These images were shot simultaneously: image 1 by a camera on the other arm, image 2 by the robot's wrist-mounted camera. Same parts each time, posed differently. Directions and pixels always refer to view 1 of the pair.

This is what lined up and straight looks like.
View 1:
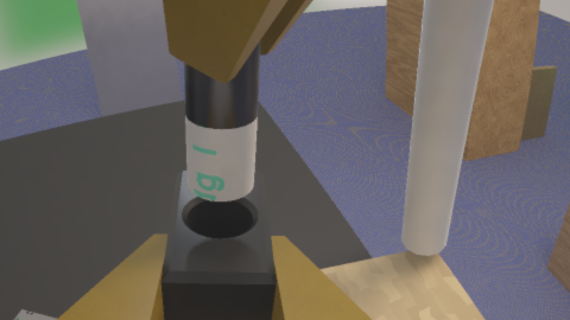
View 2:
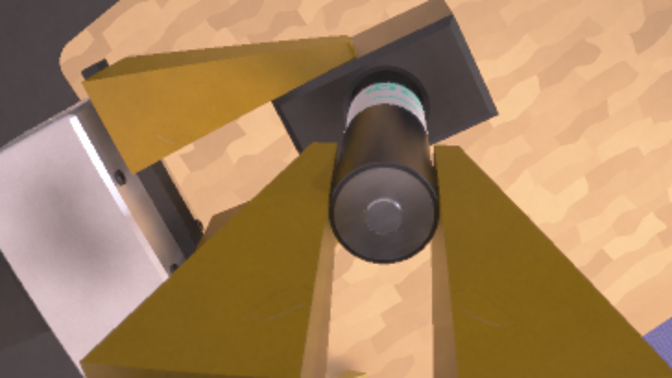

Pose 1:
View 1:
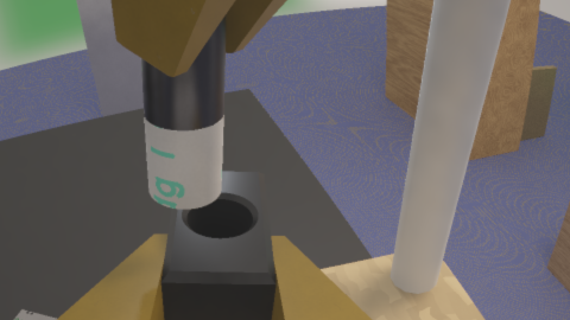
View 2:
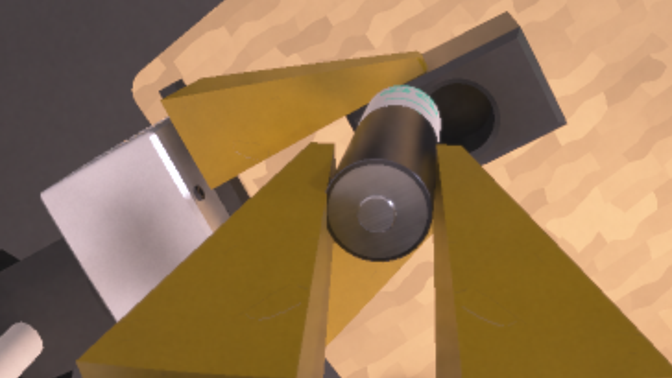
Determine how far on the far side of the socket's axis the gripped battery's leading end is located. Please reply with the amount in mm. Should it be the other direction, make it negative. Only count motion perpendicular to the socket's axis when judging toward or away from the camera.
-11.7
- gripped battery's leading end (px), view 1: (185, 188)
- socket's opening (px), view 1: (220, 214)
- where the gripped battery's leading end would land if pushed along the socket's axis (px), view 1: (186, 236)
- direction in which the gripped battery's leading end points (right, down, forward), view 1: [0.00, 0.79, 0.61]

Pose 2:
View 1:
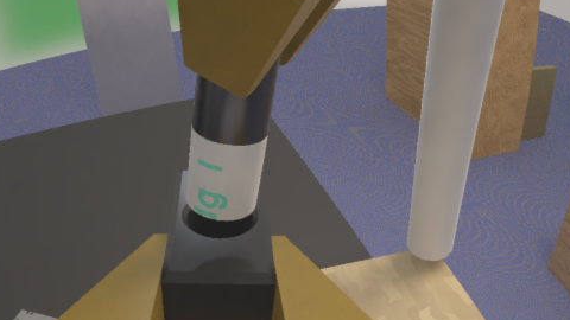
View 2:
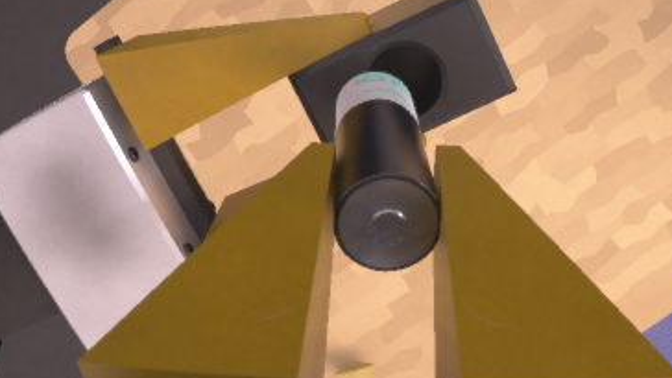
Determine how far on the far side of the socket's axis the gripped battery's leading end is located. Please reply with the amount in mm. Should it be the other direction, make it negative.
-9.4
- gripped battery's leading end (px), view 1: (220, 200)
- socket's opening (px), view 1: (220, 214)
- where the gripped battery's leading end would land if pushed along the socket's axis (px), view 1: (220, 231)
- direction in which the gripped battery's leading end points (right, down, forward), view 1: [-0.08, 0.80, 0.59]

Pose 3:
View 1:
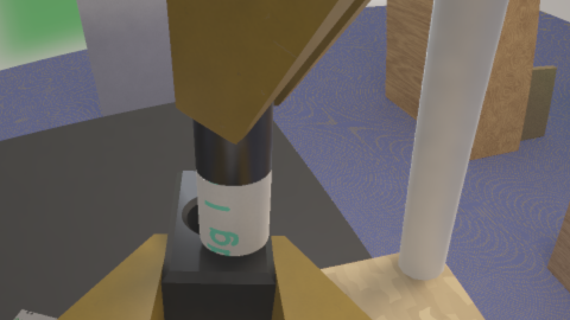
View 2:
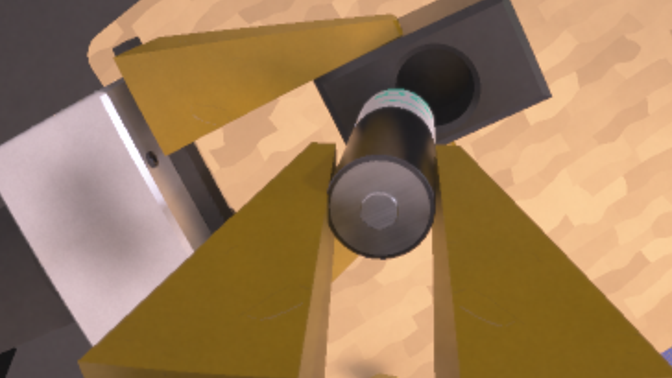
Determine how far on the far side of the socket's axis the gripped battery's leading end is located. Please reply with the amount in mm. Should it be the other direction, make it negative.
-13.8
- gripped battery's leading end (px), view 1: (234, 234)
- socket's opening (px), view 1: (220, 214)
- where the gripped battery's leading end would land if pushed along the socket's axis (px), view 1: (234, 241)
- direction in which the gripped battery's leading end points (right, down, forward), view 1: [0.05, 0.79, 0.61]

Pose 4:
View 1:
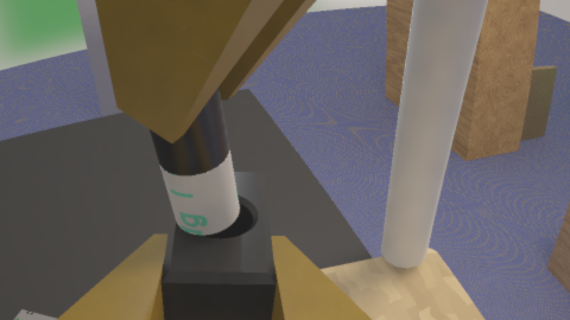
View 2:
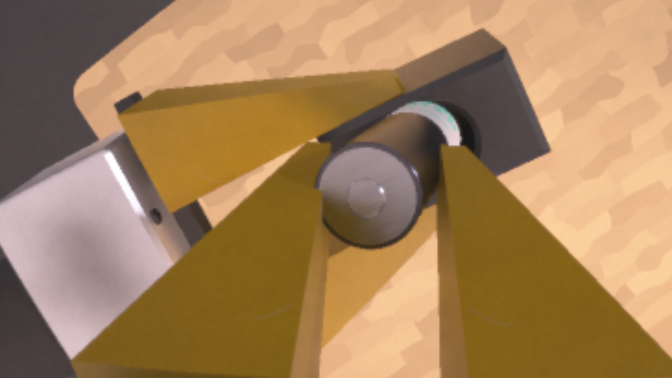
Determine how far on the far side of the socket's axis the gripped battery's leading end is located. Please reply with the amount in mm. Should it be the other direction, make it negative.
-2.6
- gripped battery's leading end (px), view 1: (207, 211)
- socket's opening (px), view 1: (220, 214)
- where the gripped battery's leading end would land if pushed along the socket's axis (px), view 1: (207, 218)
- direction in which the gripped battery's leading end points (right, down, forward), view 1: [0.18, 0.70, 0.70]
